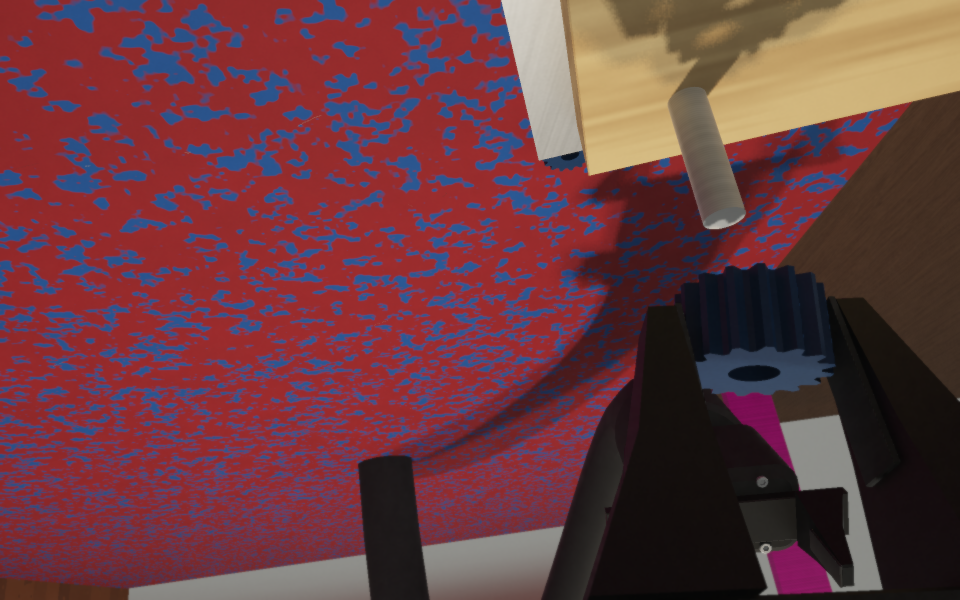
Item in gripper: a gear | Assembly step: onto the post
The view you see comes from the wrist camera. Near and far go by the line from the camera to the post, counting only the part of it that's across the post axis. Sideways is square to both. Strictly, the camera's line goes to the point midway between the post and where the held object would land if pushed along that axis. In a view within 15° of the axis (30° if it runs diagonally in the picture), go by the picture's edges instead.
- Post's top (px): (724, 218)
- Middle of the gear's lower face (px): (746, 295)
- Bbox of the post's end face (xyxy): [703, 207, 745, 229]
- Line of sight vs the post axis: 64 degrees
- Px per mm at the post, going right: 6.1
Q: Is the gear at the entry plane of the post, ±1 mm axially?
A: No
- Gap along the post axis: 15.9 mm
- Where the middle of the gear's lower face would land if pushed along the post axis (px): (720, 211)
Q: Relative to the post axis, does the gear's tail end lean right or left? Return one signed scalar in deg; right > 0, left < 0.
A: -10
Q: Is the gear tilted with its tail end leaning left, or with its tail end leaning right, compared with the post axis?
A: Left
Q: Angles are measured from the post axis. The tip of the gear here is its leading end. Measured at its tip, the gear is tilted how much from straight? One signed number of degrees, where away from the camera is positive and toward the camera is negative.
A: +5°
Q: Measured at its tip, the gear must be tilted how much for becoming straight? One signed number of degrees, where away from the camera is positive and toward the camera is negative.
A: -5°
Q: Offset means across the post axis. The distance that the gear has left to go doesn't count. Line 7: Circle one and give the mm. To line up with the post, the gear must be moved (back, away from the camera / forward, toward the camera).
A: Back, away from the camera, 2.9 mm
